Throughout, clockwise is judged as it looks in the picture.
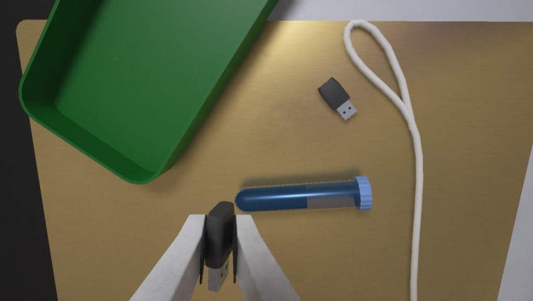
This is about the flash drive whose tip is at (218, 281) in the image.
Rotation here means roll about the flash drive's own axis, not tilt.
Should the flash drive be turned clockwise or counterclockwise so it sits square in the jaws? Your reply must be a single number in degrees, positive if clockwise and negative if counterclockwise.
-21
